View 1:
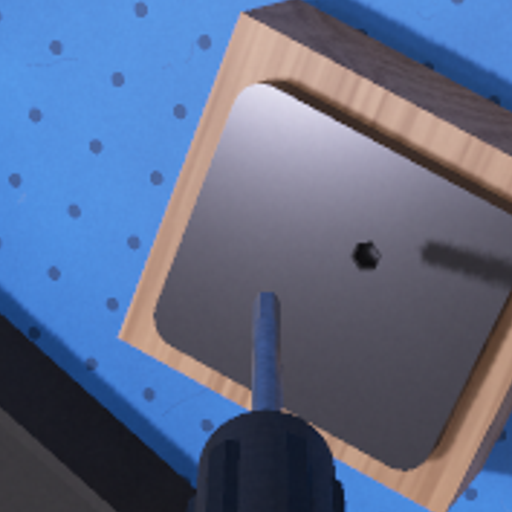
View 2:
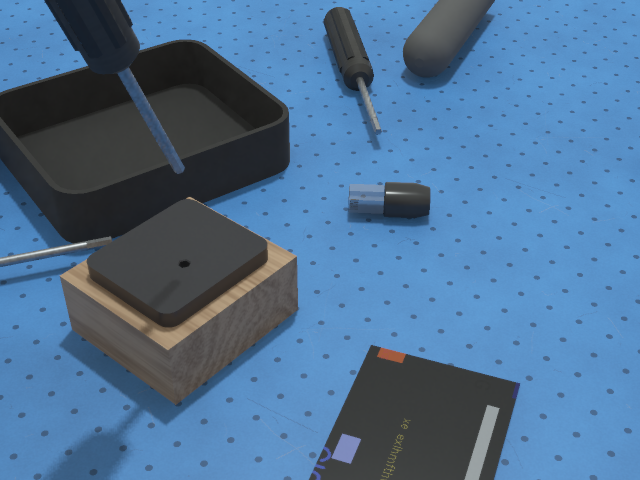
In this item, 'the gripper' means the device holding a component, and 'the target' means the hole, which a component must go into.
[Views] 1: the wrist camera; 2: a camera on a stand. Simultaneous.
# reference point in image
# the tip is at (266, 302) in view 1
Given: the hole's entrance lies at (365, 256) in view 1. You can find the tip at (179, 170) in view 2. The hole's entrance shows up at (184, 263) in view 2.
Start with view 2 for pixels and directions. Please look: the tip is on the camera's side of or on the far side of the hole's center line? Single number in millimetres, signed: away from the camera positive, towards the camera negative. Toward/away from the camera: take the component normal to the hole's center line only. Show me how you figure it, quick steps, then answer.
View 2: tip at (179, 170), hole at (184, 263)
View 1: tip at (266, 302), hole at (365, 256)
Let g be the gap along the axis, d the offset away from view 2's camera, and s the offset to the right in view 2
s ≈ 2.1 mm
In view 2 it looks 30.1 mm out along the axis: 0.77 g + 0.64 d = 30.1
In view 1 it looks 14.6 mm out along the axis: 0.35 g + 0.93 d - 0.14 s = 14.6
Solving: g = 37.5 mm, d = 1.9 mm
=> 1.9
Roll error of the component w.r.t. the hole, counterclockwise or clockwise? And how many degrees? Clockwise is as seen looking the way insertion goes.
Unclear from this view: probably between 28 degrees clockwise and 2 degrees counterclockwise. A closer look or another angle would help.
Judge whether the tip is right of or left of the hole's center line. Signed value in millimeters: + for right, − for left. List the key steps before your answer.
Tip at (179, 170), hole at (184, 263)
Gap along the axis ≈ 37.4 mm
Pushed straight in, it lands at (189, 259)
Its miss has a component of 6.2 px right
Scale that way ≈ 2.91 px/mm
Offset = 6.2 / 2.91 = 2.1 mm
=> 2.1
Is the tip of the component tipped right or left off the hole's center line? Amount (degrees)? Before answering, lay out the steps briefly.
Tip at (179, 170)
50 mm back along its center line: (117, 60)
If it were straight, that would be at (163, 27)
The difference has a component of 49.0 px left
At about 3.55 px/mm, that's 49.0 / 3.55 = 13.8 mm
Its tail end leans asin(13.8 / 50) = 16° that way, so its tip points right
=> 16 degrees right
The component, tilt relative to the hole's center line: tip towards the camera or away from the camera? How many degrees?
14 degrees away
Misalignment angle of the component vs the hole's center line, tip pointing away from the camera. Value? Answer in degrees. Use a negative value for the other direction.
14
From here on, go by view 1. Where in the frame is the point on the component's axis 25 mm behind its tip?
(266, 375)
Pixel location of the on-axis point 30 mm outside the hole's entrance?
(303, 299)
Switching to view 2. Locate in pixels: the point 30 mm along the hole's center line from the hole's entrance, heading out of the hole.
(175, 192)
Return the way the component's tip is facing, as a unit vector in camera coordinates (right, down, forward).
[0.23, 0.56, 0.80]
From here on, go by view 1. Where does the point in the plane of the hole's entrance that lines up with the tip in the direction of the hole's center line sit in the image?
(349, 248)
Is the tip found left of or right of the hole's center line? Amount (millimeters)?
2.7 mm left
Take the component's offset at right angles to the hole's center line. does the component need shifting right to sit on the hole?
yes
